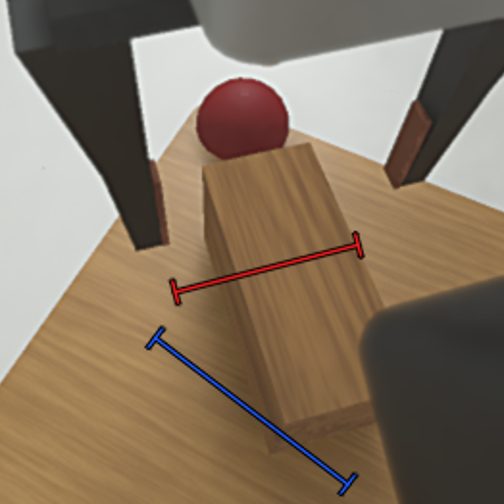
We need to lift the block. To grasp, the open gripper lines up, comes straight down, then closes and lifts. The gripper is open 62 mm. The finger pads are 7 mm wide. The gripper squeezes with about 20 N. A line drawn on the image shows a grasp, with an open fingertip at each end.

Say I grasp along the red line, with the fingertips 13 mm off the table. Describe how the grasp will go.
It's held firmly, and lifts cleanly.
